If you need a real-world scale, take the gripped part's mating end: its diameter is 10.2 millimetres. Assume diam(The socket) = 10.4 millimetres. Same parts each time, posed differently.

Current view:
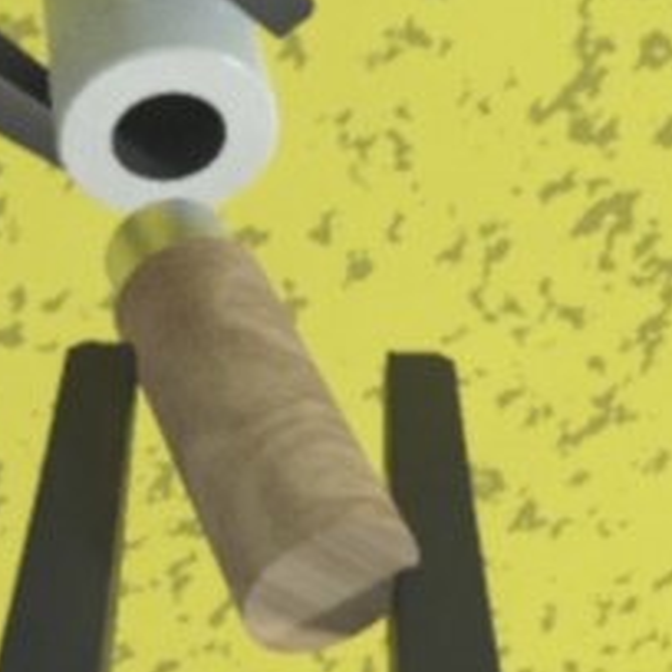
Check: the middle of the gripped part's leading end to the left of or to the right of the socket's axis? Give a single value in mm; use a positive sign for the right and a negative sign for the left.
-2.0

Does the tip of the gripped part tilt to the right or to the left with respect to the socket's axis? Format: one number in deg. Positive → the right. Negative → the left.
-11

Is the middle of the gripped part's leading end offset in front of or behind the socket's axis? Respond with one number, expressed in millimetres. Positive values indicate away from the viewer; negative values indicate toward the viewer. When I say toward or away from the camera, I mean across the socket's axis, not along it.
-2.2
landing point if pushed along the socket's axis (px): [143, 122]
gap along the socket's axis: 15.6 mm

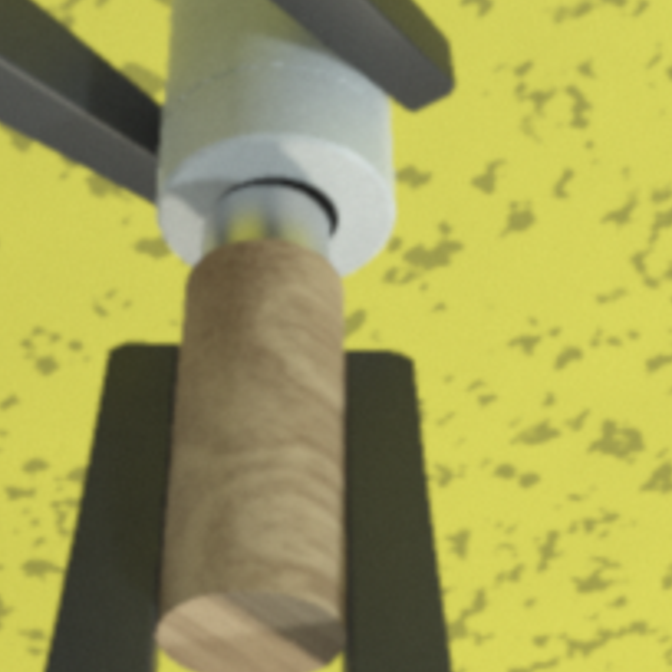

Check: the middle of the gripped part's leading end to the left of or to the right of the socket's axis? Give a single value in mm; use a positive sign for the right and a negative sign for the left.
-0.7

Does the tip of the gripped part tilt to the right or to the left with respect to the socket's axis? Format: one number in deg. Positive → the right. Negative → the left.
+1

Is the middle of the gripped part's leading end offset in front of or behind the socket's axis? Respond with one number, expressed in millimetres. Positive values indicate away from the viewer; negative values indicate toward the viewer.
-1.4
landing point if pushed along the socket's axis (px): [267, 207]
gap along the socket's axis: 2.1 mm

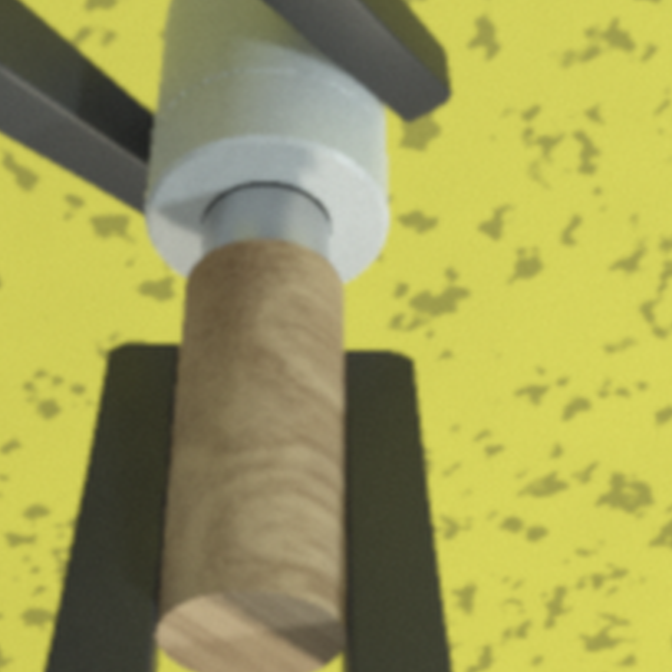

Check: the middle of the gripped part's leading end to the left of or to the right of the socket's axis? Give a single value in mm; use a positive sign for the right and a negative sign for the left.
0.0

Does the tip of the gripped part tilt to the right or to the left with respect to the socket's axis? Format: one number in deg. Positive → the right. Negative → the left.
0

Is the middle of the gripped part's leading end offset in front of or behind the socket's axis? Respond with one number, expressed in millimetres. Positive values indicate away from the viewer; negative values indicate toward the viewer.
0.0
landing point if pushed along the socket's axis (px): [266, 226]
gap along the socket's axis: 0.1 mm

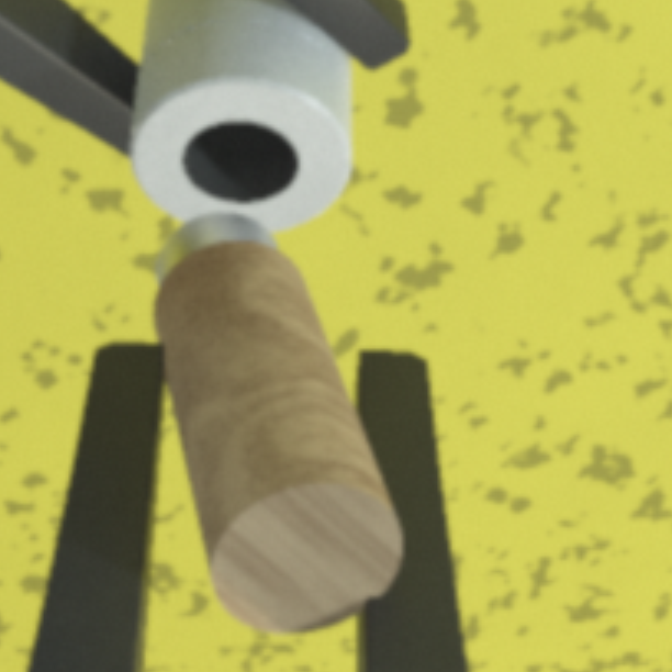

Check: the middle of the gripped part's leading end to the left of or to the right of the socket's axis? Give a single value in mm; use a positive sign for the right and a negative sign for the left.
-1.5

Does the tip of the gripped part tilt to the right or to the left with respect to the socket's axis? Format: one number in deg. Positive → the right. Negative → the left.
-11

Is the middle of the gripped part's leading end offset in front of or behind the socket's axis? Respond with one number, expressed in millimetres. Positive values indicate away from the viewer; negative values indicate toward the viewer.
-1.9
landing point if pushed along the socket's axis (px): [224, 146]
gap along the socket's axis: 13.6 mm
